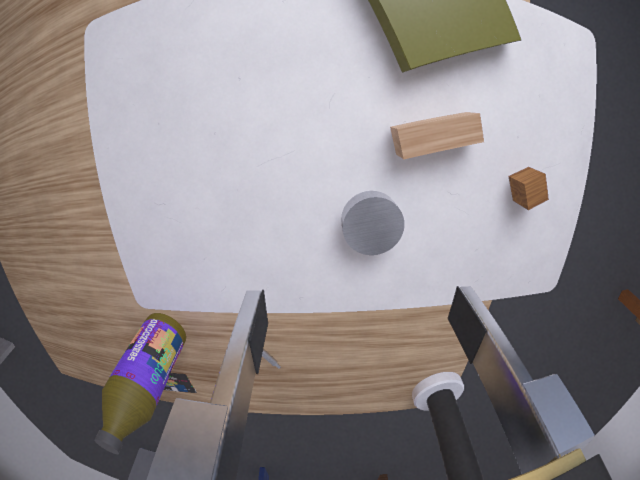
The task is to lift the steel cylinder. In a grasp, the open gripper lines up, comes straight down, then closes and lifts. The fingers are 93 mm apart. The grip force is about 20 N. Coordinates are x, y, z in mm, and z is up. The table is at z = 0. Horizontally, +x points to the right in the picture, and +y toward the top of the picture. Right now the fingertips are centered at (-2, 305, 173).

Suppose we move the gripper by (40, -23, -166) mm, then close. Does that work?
Yes

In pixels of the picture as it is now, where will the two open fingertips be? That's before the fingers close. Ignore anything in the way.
(333, 221) and (421, 222)

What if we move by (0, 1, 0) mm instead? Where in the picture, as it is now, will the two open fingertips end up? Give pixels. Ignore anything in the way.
(266, 305) and (452, 300)

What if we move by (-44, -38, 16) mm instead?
(191, 374) and (364, 381)

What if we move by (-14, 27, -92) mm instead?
(264, 196) and (392, 196)

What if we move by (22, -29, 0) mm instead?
(312, 349) and (471, 339)
